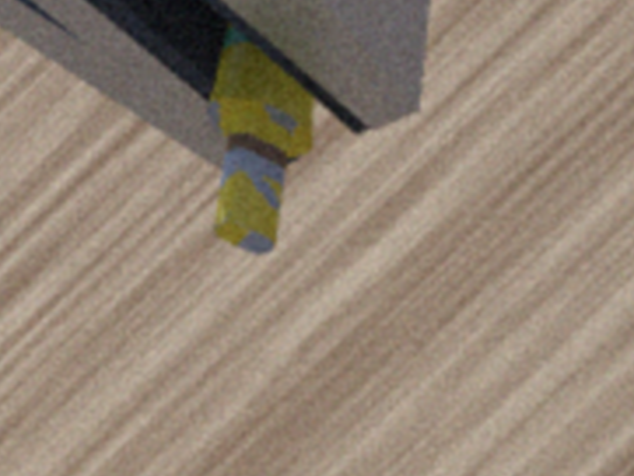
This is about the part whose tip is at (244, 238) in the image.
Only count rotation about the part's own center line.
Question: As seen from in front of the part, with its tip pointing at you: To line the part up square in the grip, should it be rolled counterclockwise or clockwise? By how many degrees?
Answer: clockwise, 19°

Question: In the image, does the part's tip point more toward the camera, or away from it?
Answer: toward

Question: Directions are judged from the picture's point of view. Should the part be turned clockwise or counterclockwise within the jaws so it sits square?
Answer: clockwise
